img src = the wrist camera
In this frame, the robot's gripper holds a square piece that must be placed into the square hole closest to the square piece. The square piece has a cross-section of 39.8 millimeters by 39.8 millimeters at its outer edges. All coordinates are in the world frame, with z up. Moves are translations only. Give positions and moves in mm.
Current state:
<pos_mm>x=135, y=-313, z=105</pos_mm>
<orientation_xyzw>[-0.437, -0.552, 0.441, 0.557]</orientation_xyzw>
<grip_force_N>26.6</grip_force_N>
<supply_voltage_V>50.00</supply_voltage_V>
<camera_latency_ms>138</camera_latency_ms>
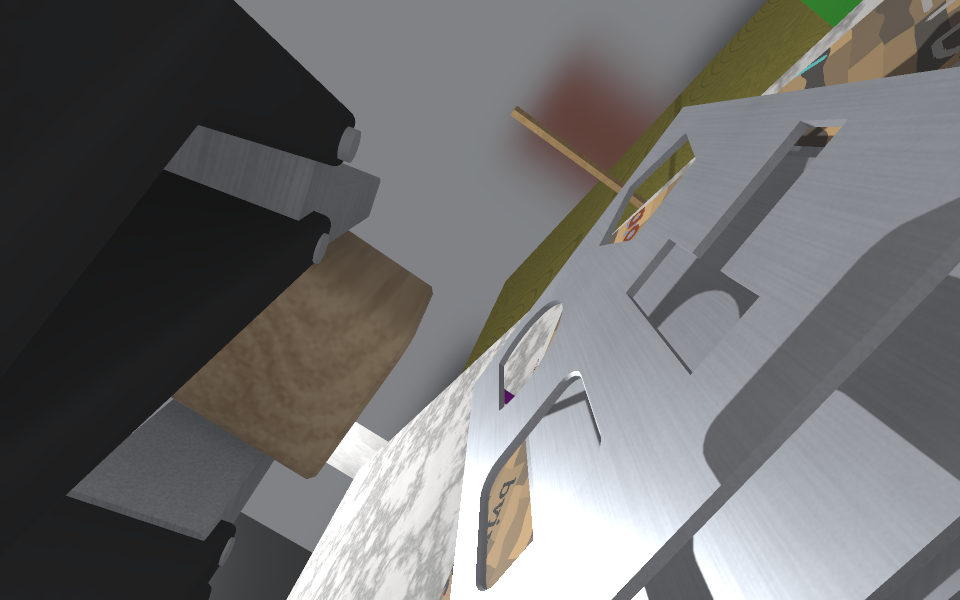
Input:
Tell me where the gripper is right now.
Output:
x=135, y=-313, z=105

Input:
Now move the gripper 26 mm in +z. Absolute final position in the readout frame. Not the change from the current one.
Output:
x=135, y=-313, z=131

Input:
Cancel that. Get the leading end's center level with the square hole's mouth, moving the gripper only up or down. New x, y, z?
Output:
x=135, y=-313, z=64

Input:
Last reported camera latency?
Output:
138 ms
